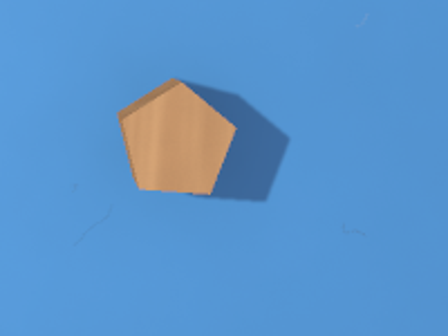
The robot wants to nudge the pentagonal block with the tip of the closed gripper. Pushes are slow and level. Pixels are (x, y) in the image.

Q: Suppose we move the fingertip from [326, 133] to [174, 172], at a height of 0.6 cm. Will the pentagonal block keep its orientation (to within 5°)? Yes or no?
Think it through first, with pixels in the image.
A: In the image, it goes mostly left.
The center of mass is at [173, 138]. Projected to the push's height, it's at [170, 135].
The push's line passes below the center of mass.
Pushing left, below the center of mass, turns it clockwise.
Answer: No
